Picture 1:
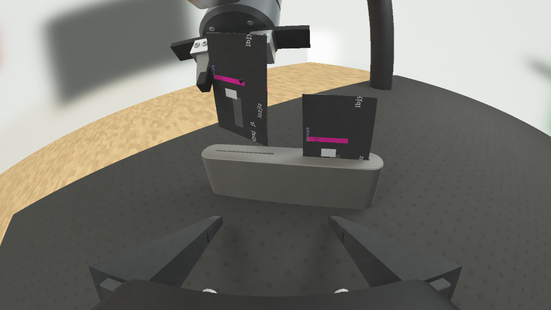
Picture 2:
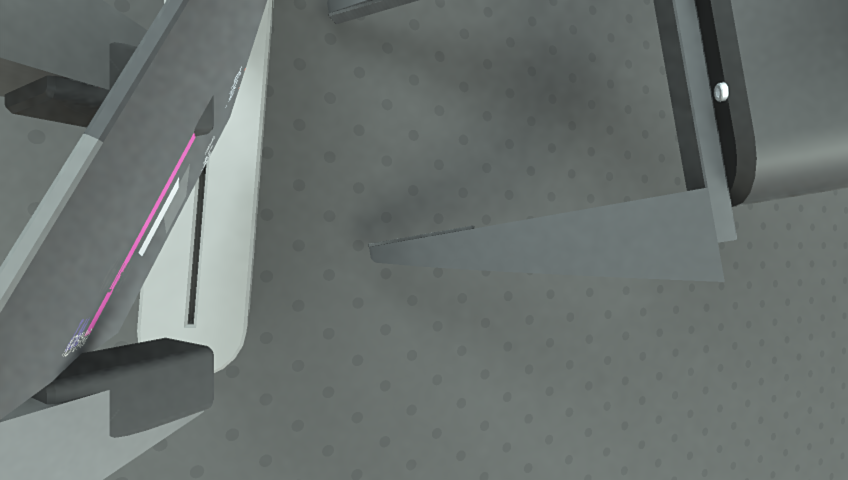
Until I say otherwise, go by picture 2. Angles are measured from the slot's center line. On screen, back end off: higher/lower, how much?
Higher, 6°

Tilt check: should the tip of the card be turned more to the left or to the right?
right

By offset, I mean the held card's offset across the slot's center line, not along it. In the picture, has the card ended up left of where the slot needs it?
Yes

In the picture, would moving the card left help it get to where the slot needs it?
No

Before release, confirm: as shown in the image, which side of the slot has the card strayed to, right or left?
Left

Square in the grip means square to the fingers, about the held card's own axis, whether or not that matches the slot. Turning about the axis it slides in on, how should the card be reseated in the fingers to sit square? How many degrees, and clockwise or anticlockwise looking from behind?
24 degrees anticlockwise

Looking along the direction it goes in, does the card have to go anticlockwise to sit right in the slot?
Yes

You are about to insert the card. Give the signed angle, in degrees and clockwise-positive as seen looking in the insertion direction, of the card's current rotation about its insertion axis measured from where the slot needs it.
+19°
